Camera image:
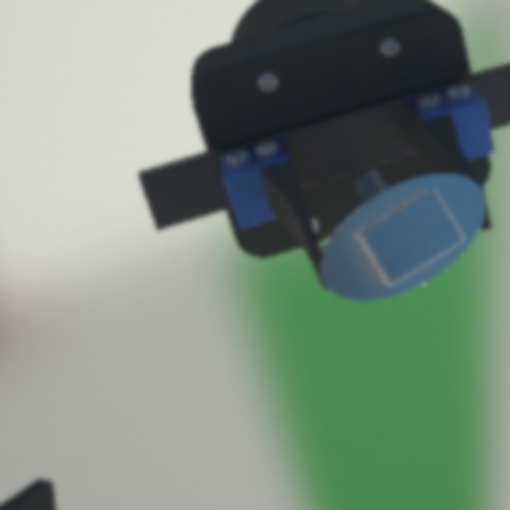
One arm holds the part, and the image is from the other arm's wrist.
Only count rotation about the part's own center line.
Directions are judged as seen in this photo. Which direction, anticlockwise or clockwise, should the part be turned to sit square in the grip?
clockwise
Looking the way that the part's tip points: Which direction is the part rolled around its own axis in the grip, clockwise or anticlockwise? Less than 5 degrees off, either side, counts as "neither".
clockwise
